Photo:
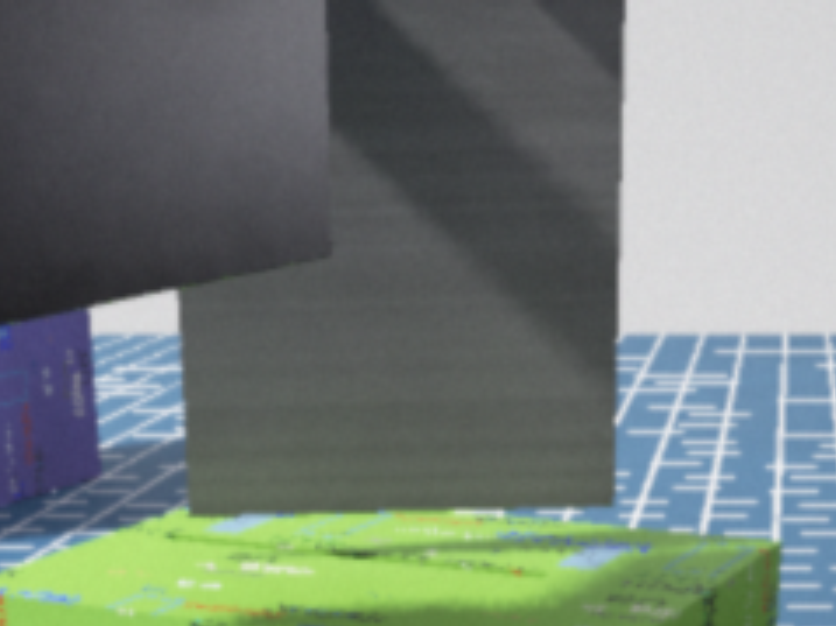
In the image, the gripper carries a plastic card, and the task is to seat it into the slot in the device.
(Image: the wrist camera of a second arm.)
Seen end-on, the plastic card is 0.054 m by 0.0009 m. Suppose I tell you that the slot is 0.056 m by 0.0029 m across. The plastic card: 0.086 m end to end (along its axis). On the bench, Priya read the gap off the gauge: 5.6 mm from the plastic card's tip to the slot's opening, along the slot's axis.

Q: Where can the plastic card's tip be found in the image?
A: (401, 512)
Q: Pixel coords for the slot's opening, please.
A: (346, 554)
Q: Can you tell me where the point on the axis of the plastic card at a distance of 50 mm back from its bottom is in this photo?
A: (394, 89)
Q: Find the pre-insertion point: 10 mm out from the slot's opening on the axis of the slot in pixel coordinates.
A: (344, 477)
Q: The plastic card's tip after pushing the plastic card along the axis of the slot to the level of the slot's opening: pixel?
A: (401, 555)
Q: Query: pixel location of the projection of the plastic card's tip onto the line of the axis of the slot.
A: (345, 511)
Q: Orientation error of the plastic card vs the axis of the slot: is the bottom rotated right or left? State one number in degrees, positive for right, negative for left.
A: 0
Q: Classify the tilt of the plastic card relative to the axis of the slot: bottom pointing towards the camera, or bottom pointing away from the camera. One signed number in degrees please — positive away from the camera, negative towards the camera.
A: -3
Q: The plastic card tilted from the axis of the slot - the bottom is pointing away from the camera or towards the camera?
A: towards
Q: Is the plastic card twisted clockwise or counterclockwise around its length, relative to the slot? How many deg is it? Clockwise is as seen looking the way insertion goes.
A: counterclockwise, 29 degrees
